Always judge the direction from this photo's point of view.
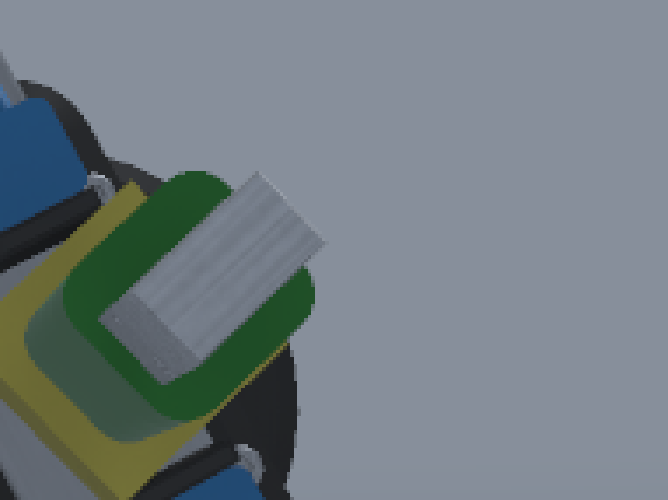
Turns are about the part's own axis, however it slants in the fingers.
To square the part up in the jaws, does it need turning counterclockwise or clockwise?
Clockwise
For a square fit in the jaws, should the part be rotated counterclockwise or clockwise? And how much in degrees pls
15° clockwise
